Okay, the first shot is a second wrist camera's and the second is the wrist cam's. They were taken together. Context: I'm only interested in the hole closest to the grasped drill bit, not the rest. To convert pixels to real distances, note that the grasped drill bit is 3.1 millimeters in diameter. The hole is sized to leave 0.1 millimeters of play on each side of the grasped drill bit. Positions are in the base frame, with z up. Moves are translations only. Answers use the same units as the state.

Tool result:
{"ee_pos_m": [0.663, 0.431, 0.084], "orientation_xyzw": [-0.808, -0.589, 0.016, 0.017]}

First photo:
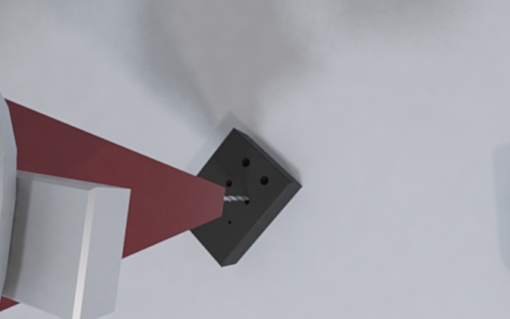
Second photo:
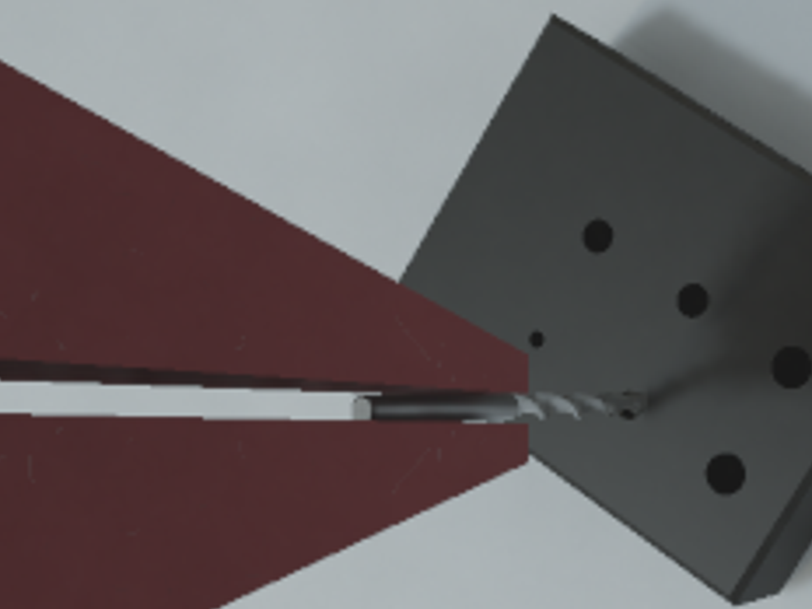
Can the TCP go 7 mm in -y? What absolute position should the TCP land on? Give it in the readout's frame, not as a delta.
[0.663, 0.424, 0.084]
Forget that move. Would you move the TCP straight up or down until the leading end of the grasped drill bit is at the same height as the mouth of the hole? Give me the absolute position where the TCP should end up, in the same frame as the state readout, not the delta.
[0.663, 0.431, 0.084]
